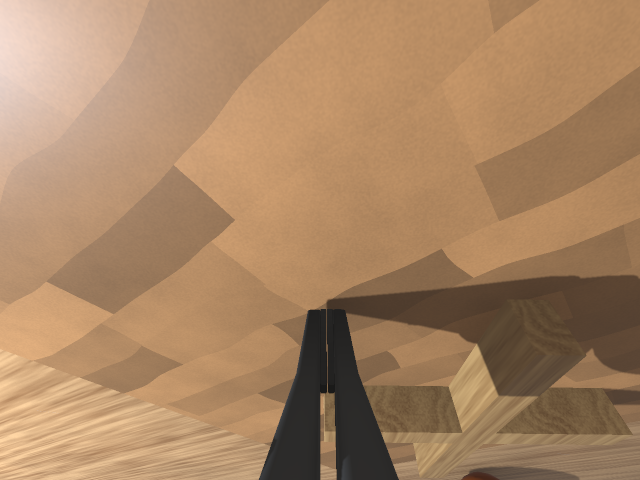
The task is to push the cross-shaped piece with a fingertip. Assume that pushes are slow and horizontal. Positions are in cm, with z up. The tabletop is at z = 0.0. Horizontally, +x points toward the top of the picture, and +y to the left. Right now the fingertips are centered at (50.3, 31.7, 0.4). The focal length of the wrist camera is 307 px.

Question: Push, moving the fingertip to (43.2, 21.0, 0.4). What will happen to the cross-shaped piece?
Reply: It slides, and turns clockwise by about 35° (seen from above).

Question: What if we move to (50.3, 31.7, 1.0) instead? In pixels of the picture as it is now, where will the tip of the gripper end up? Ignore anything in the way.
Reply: (326, 328)
